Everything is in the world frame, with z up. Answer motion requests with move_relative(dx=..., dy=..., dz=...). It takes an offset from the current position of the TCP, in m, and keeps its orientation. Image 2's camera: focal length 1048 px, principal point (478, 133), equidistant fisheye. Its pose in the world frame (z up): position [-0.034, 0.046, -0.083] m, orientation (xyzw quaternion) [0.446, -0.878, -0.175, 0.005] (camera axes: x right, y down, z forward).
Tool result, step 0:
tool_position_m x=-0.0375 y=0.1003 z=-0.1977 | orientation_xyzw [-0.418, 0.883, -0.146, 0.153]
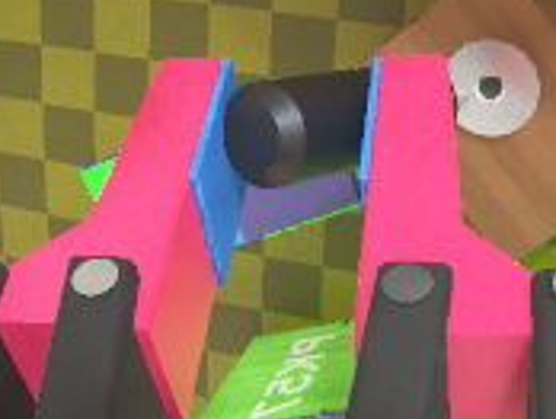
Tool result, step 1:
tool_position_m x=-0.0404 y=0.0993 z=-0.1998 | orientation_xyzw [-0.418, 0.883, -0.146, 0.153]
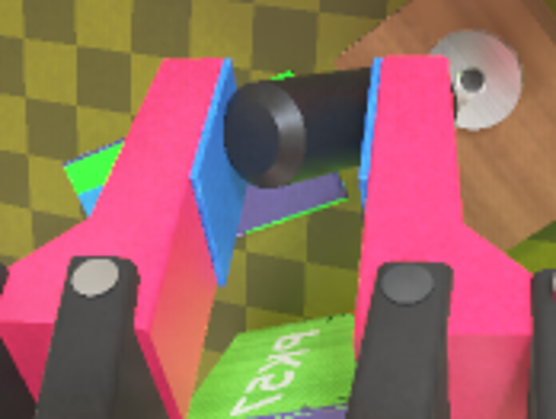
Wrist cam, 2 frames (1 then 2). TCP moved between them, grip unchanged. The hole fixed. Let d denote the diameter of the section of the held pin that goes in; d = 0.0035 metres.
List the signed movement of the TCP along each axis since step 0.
x=-0.0029 y=-0.0010 z=-0.0021
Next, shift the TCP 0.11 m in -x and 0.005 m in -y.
move_relative(dx=-0.1100, dy=-0.0050, dz=0.0000)
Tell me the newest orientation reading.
[-0.418, 0.883, -0.146, 0.153]
